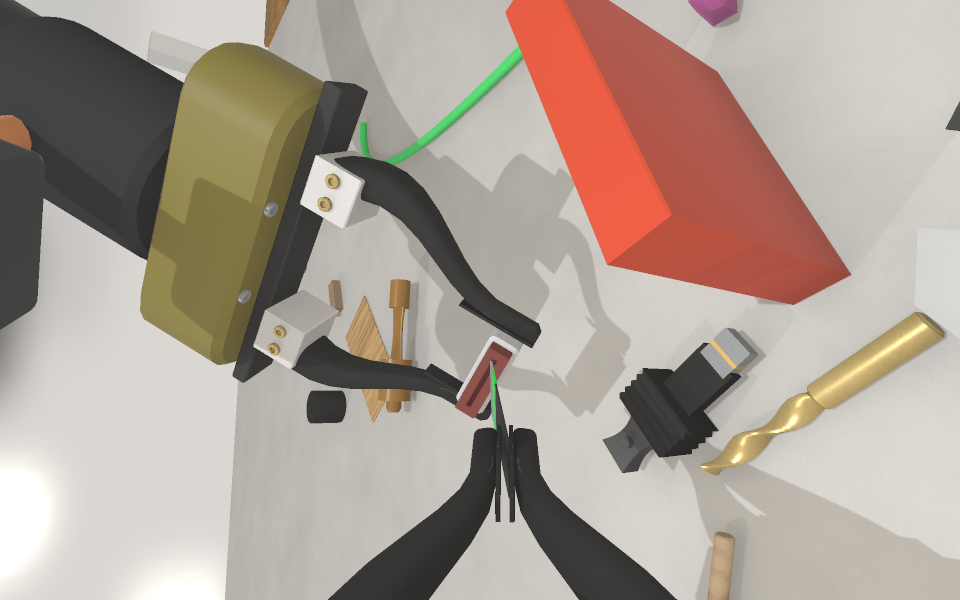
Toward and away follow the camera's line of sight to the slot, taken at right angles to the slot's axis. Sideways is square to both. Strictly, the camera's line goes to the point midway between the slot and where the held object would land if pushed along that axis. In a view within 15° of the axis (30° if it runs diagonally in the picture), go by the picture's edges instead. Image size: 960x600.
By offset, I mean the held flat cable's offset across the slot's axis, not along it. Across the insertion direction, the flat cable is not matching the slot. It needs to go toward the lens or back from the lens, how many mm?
Back from the lens, 9.1 mm.
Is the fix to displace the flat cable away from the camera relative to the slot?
Yes
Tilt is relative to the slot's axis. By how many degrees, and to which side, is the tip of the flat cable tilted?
25° to the left
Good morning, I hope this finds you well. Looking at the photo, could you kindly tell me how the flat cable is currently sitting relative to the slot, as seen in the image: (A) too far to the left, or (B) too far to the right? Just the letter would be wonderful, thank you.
B
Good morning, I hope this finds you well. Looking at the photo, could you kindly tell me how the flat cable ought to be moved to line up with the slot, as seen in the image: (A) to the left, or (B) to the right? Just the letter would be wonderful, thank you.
A
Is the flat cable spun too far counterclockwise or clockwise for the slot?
Counterclockwise
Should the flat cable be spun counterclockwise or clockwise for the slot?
Clockwise
